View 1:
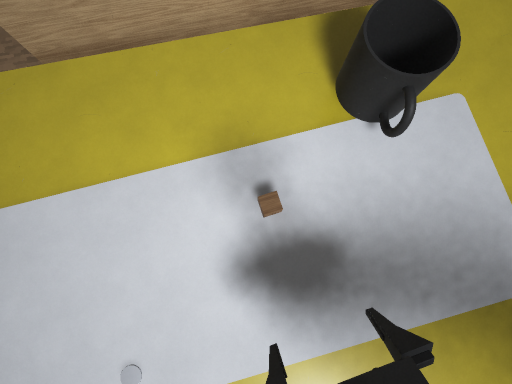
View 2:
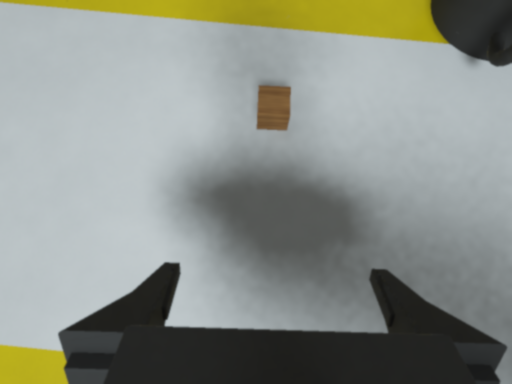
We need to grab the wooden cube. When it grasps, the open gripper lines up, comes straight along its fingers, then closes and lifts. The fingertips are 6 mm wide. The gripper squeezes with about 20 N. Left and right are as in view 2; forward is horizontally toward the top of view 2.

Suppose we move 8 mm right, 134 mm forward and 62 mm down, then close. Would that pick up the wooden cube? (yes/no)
no

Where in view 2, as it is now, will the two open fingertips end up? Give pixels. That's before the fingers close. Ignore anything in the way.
(221, 70) and (334, 75)

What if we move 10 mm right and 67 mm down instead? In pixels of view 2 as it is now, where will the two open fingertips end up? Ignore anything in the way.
(219, 278) and (351, 282)

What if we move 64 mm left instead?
(16, 267) and (207, 273)
